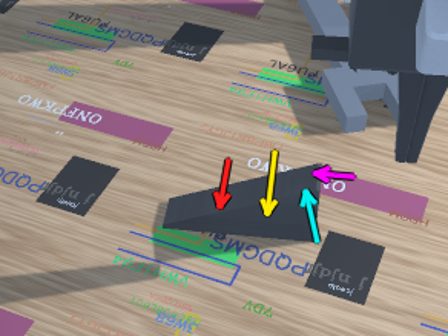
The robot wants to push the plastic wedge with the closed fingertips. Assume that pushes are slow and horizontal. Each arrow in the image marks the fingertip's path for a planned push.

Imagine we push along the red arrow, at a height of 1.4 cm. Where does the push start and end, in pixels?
From (228, 160) to (219, 206)

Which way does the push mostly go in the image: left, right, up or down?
down

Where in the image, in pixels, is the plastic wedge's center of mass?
(262, 206)

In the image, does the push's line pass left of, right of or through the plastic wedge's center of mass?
Left of it

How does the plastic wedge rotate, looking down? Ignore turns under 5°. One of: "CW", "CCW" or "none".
CCW
